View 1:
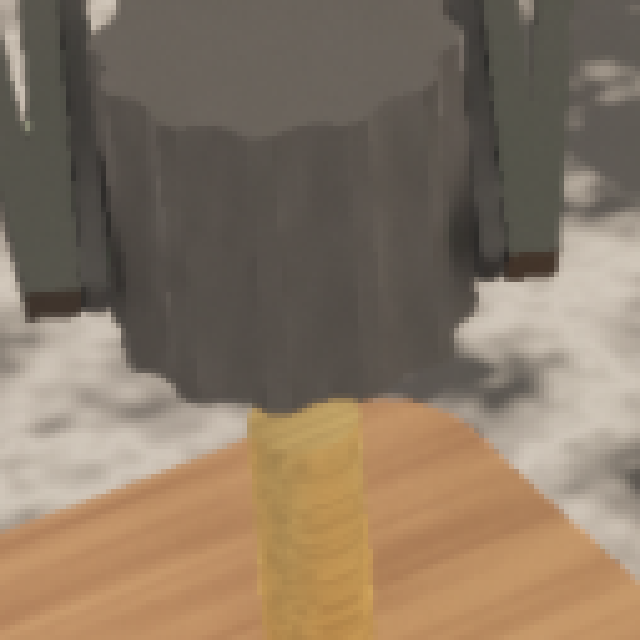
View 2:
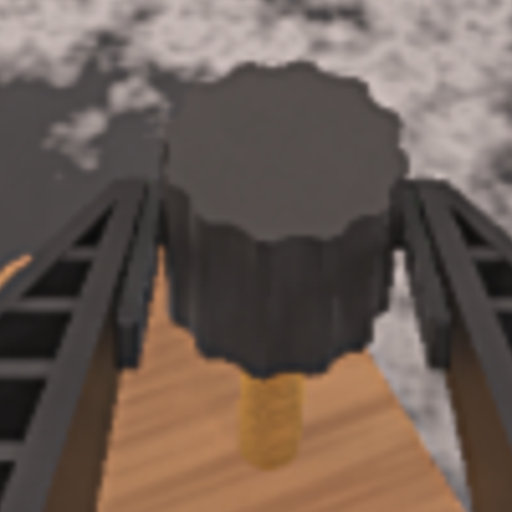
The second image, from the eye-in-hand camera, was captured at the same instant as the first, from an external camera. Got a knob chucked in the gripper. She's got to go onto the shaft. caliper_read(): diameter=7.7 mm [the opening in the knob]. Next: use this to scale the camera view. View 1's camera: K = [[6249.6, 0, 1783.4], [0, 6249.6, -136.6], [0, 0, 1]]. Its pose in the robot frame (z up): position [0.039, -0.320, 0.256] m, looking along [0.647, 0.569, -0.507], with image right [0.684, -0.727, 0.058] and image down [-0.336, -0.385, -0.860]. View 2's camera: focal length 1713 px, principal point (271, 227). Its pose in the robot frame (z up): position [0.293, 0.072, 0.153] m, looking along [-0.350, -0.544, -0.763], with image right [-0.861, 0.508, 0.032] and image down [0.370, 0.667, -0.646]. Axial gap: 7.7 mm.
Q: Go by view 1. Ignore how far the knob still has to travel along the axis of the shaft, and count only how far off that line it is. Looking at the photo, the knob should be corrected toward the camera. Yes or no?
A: Yes

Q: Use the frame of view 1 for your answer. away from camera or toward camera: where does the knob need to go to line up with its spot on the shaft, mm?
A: toward camera, 1.6 mm

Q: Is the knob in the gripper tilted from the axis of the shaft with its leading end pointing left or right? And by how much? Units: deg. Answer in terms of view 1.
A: 0°
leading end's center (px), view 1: (295, 310)
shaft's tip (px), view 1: (303, 418)
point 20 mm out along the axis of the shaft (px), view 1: (284, 171)
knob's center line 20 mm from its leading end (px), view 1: (276, 58)
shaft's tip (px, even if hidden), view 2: (275, 320)
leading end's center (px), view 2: (277, 287)
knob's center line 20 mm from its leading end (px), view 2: (284, 158)
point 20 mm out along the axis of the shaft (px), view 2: (282, 199)
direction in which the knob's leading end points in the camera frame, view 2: [-0.03, 0.65, 0.76]
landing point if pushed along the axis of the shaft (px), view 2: (274, 332)
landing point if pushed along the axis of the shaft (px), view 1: (303, 405)
